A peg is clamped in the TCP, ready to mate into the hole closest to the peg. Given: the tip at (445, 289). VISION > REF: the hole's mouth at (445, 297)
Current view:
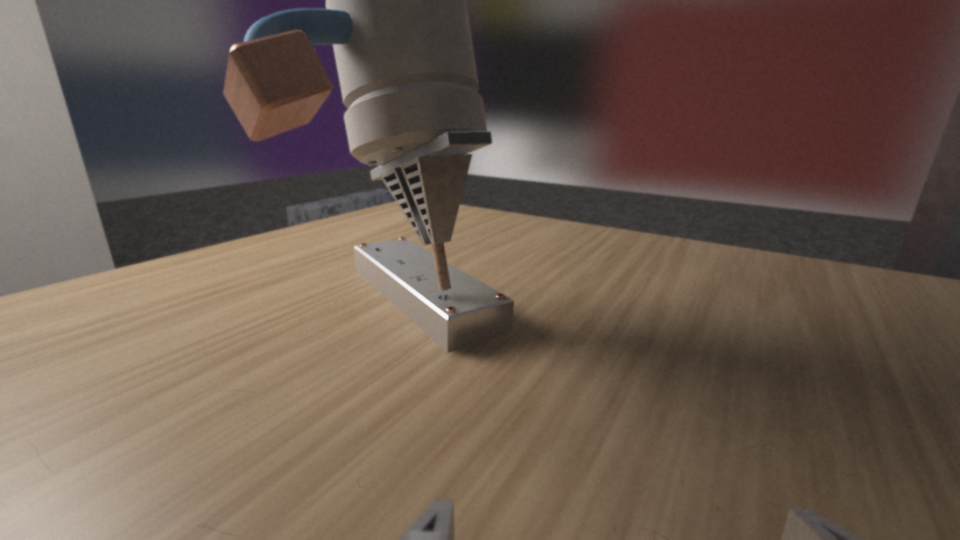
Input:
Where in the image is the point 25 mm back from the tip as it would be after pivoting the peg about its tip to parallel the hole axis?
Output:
(444, 246)

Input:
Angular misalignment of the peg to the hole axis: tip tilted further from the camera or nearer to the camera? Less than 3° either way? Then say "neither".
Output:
nearer

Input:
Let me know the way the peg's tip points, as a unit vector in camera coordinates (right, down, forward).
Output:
[0.15, 0.98, 0.12]

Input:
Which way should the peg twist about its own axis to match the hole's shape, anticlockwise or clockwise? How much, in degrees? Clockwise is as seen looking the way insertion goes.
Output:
Hard to tell from this view: somewhere between 29° clockwise and 8° anticlockwise. A closer look or another angle would help.

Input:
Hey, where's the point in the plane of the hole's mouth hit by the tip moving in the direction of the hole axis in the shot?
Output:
(445, 297)

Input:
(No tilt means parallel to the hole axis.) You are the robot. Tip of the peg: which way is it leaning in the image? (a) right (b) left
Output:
a

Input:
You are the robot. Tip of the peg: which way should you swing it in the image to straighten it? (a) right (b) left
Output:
b

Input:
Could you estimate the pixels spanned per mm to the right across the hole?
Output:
1.8

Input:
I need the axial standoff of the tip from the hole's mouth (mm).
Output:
4.8 mm

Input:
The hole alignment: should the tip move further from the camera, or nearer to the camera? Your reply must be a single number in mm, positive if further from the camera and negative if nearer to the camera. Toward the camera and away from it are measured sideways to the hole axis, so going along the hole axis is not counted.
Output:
-0.2
